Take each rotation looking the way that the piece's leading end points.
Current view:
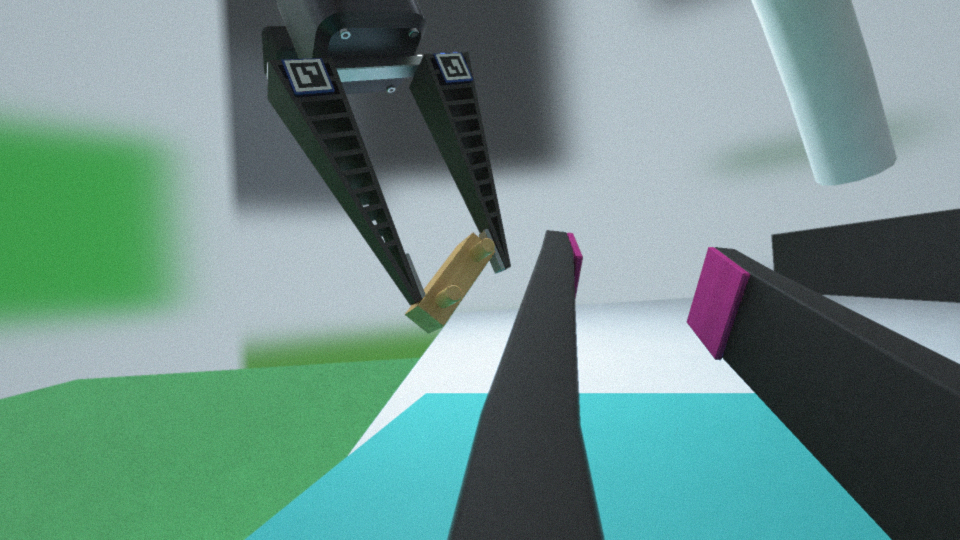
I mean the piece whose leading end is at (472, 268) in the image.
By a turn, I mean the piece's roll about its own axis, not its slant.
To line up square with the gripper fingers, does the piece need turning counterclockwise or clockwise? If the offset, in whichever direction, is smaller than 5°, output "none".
counterclockwise

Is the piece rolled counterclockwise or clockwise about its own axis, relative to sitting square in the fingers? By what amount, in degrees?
31° clockwise
